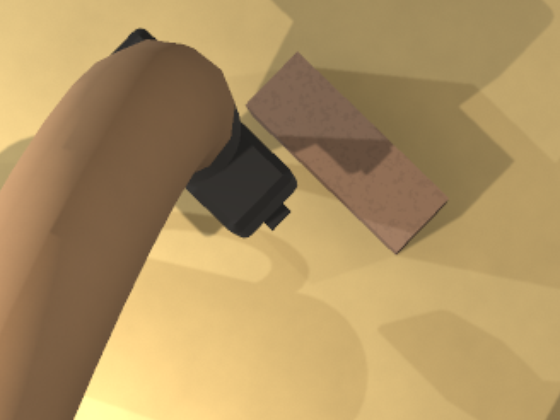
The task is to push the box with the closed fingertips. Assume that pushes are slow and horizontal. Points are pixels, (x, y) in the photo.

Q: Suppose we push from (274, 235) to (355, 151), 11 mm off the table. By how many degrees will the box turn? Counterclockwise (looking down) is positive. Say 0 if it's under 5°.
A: 0
